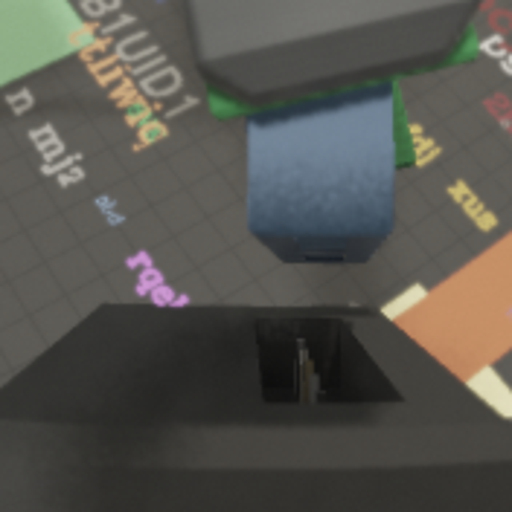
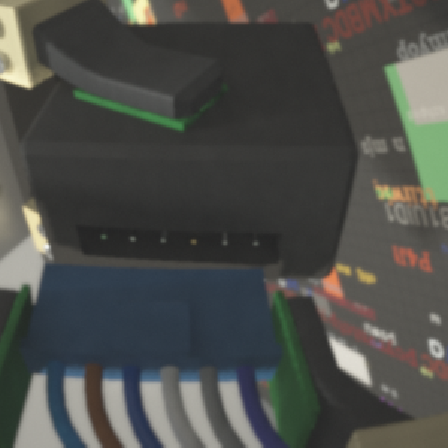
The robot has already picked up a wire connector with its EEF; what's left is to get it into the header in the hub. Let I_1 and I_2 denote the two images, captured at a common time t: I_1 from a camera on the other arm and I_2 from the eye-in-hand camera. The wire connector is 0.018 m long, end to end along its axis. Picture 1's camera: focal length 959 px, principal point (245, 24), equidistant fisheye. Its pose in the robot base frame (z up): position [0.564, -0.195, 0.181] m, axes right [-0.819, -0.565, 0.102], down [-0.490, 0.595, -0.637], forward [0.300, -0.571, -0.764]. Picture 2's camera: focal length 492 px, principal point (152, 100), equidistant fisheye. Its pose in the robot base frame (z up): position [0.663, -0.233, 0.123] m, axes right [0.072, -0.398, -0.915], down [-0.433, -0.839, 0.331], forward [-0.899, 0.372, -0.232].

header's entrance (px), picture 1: (311, 350)
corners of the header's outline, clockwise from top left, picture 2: (75, 225), (282, 233), (278, 264), (83, 255)
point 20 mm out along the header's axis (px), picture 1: (313, 109)

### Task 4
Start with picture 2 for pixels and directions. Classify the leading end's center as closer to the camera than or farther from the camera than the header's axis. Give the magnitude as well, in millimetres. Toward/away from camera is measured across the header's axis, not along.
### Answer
farther, 1.2 mm

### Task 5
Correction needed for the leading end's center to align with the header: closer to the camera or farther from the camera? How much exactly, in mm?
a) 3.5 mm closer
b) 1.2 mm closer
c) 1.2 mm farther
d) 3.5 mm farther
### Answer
b

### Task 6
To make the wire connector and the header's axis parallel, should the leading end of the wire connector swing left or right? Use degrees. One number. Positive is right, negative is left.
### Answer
7

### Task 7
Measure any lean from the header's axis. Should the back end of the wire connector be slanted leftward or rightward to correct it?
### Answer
It should be slanted leftward.
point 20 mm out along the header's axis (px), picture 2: (164, 334)
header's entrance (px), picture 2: (177, 247)

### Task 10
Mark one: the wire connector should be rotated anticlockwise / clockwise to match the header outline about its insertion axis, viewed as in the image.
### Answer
anticlockwise

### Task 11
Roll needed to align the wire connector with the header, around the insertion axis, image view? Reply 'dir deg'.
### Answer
ccw 5
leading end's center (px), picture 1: (323, 253)
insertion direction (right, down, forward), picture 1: [-0.01, 0.99, -0.17]
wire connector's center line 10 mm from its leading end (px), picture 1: (324, 128)
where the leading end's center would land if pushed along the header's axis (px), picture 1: (322, 357)
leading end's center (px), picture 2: (153, 281)
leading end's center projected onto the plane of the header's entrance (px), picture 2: (159, 248)
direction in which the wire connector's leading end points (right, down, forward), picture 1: [-0.02, 0.96, -0.29]
